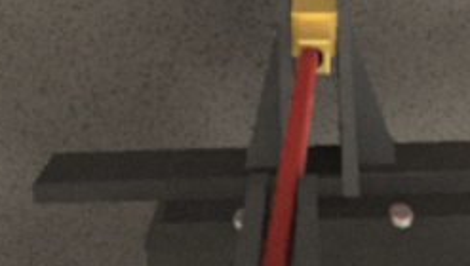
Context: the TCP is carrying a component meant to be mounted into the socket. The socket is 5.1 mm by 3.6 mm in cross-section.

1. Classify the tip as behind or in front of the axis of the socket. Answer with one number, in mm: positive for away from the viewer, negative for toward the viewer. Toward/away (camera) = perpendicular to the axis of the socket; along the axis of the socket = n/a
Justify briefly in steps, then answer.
Tip at [309, 56], socket at [313, 58]
Gap along the axis ≈ 1.5 mm
Pushed straight in, it lands at [309, 51]
Its miss has a component of 7.0 px toward the viewer
Scale that way ≈ 4.22 px/mm
Offset = 7.0 / 4.22 = 1.7 mm
Answer: -1.7
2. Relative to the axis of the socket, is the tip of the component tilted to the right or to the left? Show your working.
Tip at [309, 56]
30 mm back along its center line: [287, 196]
If it were straight, that would be at [307, 197]
The difference has a component of 19.7 px to the left
At about 7.29 px/mm, that's 19.7 / 7.29 = 2.7 mm
Its back end leans asin(2.7 / 30) = 5° that way, so its tip points to the right
Answer: Right
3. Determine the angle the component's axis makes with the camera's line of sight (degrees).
39°
